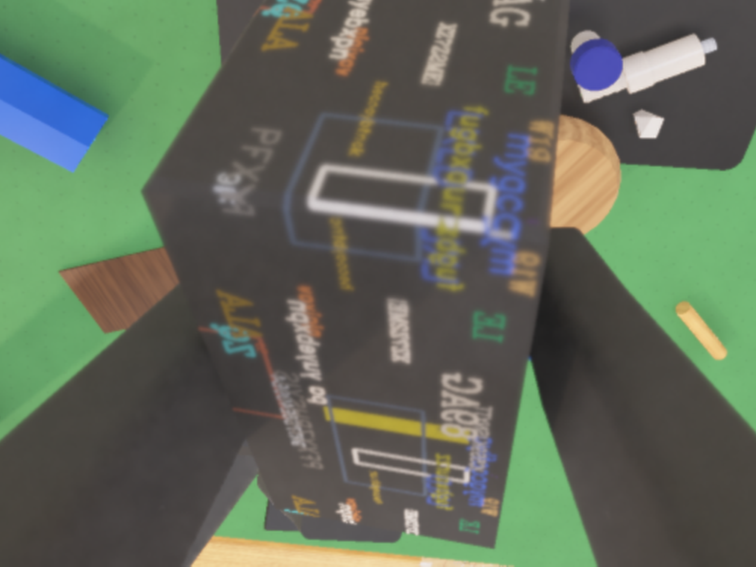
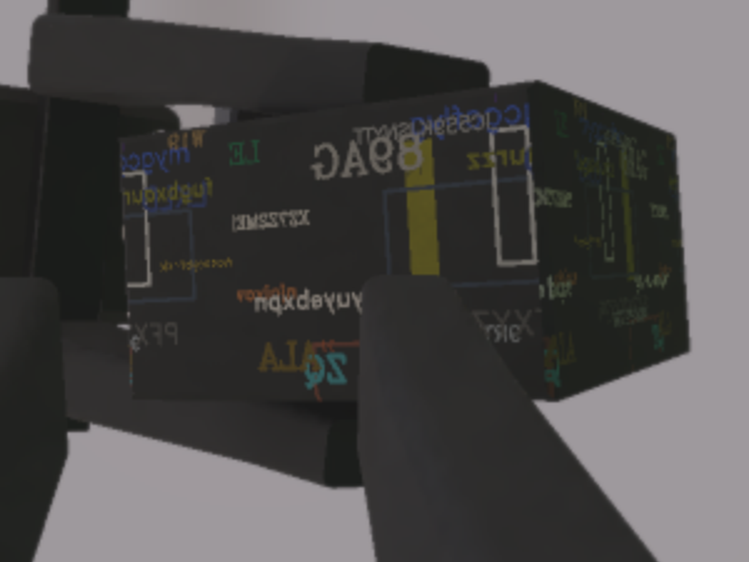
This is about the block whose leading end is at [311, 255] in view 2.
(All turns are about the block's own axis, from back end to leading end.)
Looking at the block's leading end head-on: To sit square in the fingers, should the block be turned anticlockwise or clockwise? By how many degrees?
Clockwise, 10°
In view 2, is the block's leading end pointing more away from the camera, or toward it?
Toward
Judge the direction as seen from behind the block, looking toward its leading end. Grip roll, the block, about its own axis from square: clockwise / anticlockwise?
Clockwise
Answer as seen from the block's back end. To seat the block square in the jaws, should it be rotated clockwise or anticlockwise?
Anticlockwise
